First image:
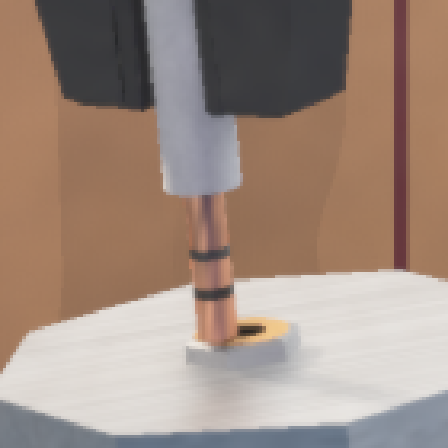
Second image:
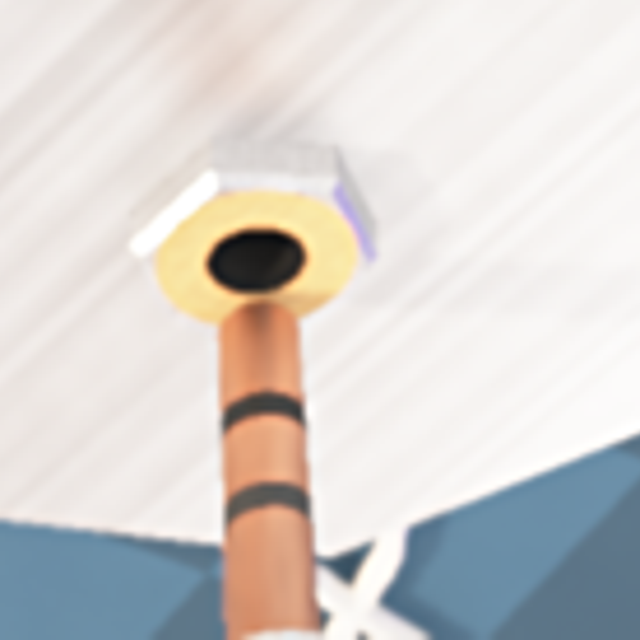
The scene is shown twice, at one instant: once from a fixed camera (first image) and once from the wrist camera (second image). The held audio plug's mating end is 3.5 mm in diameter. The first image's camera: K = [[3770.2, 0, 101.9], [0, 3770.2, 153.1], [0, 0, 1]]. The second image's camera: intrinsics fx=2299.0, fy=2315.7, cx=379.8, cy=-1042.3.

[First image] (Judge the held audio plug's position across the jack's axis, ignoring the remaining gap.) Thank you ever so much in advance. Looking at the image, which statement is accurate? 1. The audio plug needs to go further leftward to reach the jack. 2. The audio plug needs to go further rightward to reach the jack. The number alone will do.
2
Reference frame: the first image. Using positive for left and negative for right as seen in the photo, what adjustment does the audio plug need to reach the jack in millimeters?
-2 mm
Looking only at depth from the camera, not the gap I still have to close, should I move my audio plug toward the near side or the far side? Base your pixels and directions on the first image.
Toward the far side.
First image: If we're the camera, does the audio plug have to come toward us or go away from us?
away from us
